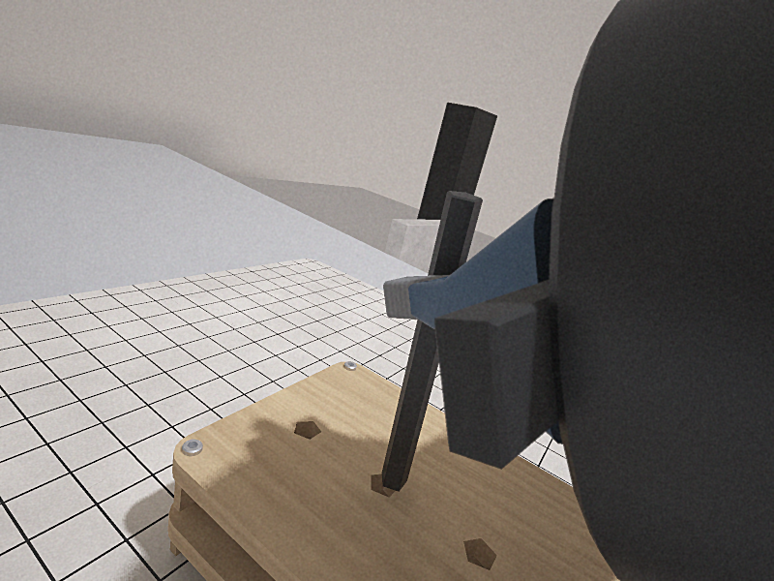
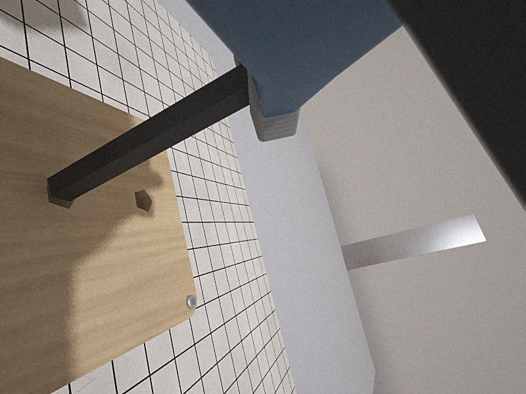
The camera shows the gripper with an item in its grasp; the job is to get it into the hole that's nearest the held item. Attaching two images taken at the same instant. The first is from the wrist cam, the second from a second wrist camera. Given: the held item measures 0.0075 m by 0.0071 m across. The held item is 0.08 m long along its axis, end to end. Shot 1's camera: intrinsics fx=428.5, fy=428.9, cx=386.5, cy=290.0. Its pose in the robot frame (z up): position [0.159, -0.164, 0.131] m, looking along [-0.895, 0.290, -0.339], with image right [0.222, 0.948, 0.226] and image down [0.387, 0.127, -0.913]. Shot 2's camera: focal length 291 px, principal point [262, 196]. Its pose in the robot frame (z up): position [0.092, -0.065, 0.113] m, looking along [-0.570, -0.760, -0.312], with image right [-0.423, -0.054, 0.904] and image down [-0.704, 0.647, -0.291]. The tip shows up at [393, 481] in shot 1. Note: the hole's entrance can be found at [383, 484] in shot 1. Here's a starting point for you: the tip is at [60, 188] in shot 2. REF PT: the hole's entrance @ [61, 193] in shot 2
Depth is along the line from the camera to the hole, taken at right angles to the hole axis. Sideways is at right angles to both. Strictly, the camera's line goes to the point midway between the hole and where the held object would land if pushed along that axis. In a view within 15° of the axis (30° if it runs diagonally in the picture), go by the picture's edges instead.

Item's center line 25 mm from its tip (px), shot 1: [410, 410]
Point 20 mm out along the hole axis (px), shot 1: [400, 427]
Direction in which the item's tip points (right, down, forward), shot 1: [-0.17, 0.90, 0.41]
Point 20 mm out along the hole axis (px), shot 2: [117, 169]
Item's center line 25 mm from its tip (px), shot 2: [133, 147]
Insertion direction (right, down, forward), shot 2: [-0.90, 0.29, 0.31]
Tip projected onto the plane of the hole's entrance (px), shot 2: [52, 192]
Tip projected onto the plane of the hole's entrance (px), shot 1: [390, 489]

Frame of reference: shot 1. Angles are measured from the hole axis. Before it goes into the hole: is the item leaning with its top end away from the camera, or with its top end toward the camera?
toward

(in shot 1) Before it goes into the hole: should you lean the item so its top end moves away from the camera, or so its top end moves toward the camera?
away

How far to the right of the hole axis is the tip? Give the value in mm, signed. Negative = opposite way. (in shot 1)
2

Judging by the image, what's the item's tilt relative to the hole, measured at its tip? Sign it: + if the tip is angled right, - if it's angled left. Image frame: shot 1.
2°

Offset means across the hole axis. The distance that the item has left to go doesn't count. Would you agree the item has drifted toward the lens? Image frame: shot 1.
Yes

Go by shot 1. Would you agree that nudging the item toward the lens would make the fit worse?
Yes
